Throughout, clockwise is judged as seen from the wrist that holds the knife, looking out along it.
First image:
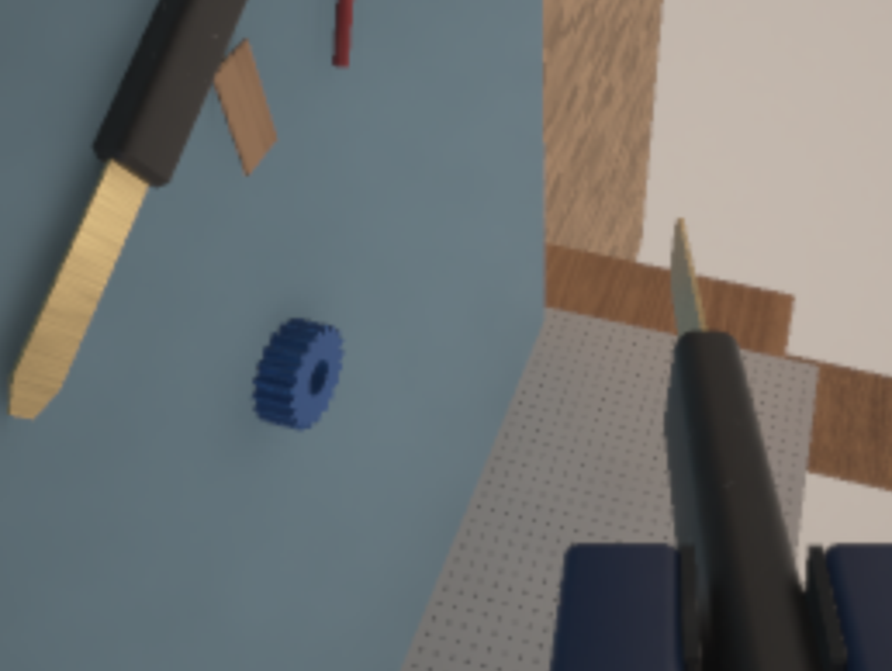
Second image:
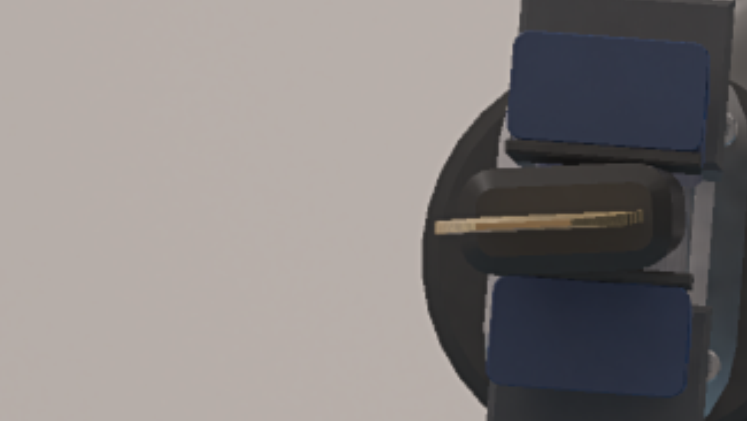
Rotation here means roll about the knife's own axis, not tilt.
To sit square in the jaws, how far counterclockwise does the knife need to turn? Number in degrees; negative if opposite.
7

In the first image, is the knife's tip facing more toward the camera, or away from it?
away
